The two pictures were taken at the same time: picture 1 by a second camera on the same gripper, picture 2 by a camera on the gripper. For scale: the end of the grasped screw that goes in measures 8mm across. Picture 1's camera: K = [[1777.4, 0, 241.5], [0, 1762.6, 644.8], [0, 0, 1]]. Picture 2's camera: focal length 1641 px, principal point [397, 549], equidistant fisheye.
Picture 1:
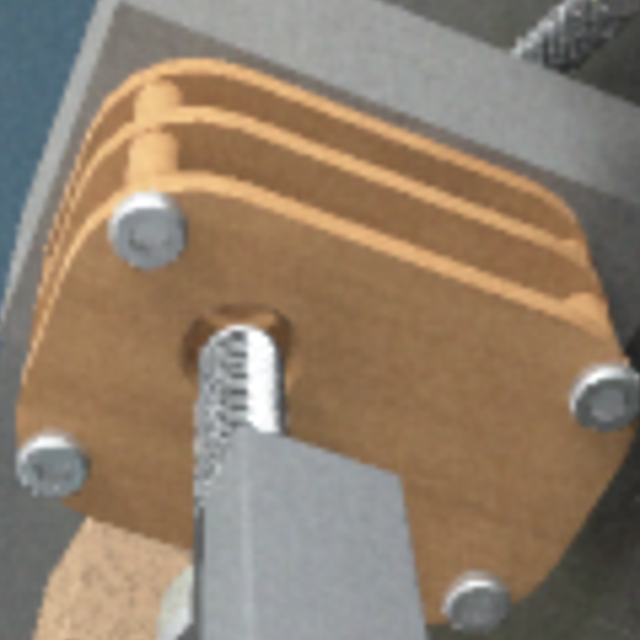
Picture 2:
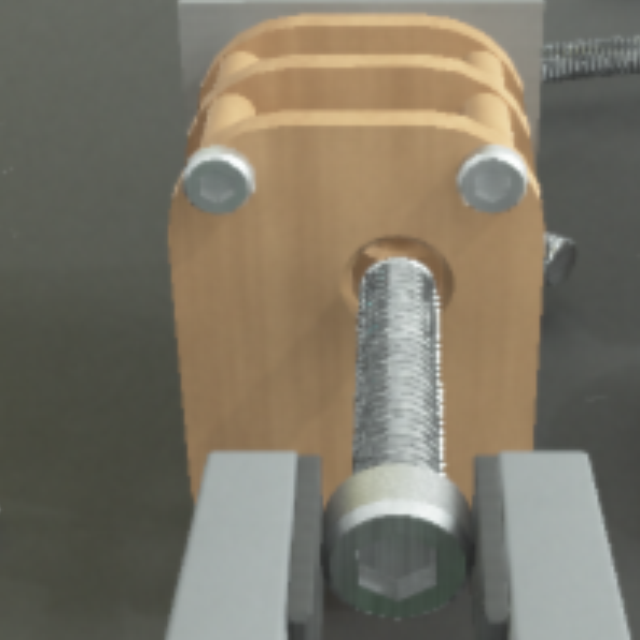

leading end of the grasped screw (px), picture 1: [241, 361]
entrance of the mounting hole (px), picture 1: [241, 356]
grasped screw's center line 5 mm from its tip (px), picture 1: [241, 390]
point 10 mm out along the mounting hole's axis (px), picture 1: [241, 414]
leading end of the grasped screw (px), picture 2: [397, 289]
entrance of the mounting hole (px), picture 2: [397, 284]
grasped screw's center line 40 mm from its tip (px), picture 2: [397, 540]
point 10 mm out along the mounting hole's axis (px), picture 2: [397, 337]
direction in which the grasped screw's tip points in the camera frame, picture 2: [0.00, -0.64, 0.77]
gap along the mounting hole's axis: 1.0 mm
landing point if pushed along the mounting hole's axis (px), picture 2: [397, 284]
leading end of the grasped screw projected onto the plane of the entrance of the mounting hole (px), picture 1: [241, 356]
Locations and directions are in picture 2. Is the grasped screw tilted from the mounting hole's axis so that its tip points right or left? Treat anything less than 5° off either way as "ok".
ok
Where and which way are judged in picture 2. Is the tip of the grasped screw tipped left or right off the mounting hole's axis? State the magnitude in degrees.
0°
